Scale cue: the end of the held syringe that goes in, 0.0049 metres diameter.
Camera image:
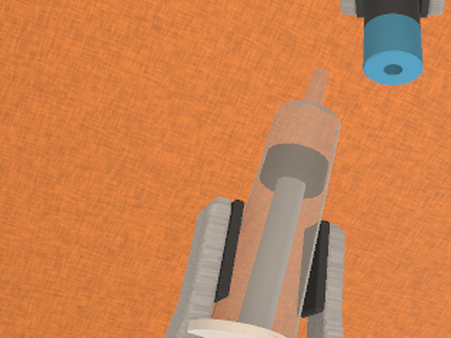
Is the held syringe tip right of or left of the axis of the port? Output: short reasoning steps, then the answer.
Tip at (320, 72), port at (393, 69)
Gap along the axis ≈ 0.7 mm
Pushed straight in, it lands at (320, 70)
Its miss has a component of 72.0 px left
Scale that way ≈ 3.67 px/mm
Offset = 72.0 / 3.67 = 19.6 mm
Final answer: Left
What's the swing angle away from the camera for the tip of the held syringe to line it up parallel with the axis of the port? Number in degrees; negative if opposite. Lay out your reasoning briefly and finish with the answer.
If it were straight, the held syringe would be seen about 57° from end-on
It's seen about 54° from end-on
Its tail end leans 57 - 54 = 3° closer to the camera, so its tip points farther from the camera
Final answer: -3
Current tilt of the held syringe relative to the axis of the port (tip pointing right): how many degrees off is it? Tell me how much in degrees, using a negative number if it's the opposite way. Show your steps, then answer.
Tip at (320, 72)
50 mm back along its center line: (269, 266)
If it were straight, that would be at (302, 273)
The difference has a component of 31.9 px left
At about 4.88 px/mm, that's 31.9 / 4.88 = 6.5 mm
Its tail end leans asin(6.5 / 50) = 7° that way, so its tip points right
Final answer: 7
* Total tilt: 8 deg
